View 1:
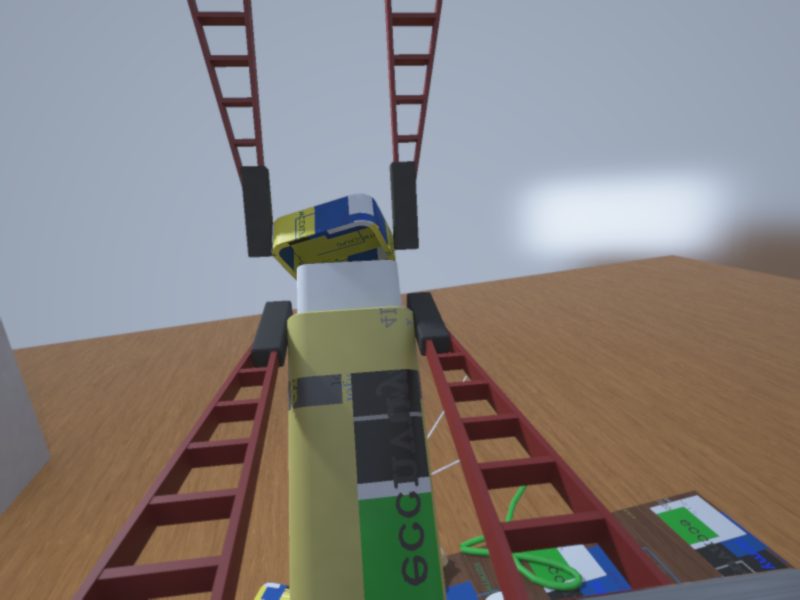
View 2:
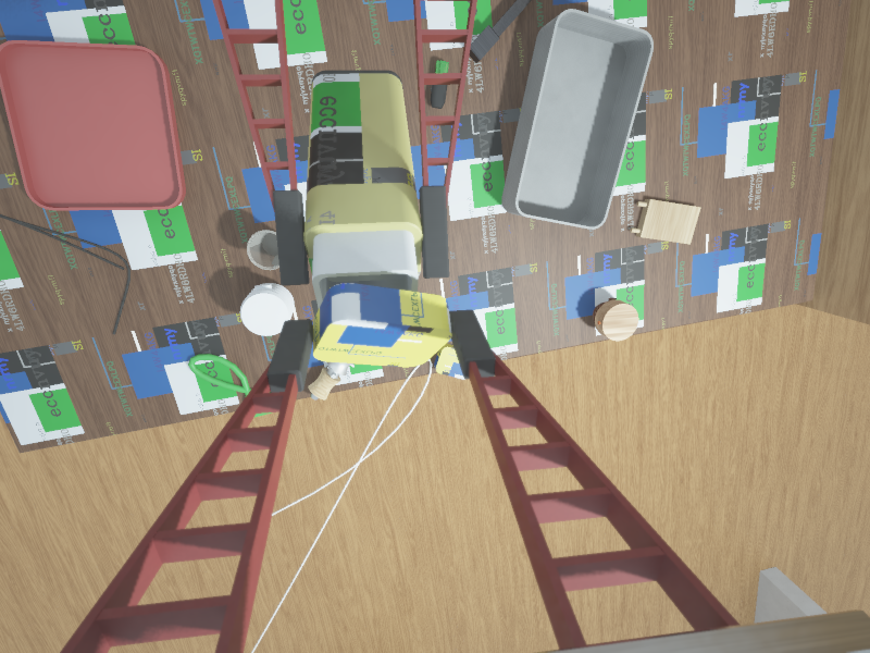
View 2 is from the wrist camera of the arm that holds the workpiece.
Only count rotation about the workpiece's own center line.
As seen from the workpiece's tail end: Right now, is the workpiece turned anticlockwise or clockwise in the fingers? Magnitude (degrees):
21 degrees clockwise
